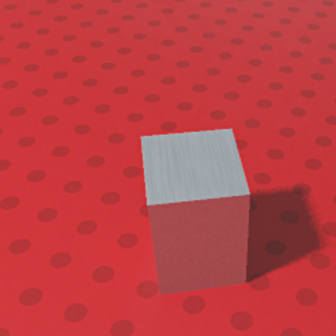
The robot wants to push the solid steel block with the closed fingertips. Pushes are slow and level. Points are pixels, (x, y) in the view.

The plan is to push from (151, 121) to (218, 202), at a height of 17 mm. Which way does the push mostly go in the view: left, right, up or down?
down

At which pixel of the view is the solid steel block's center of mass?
(195, 212)

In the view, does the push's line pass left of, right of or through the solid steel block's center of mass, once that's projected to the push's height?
Right of it

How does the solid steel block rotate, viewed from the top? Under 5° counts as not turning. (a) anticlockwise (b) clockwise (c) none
b
